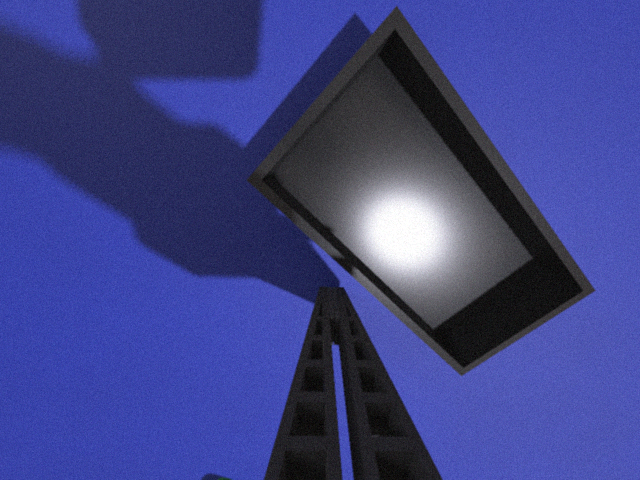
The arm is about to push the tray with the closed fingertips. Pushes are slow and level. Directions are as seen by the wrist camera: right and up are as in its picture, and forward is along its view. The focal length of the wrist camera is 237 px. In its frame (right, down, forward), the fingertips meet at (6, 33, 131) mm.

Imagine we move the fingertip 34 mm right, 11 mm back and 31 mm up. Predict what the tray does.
It slides along with almost no turn.
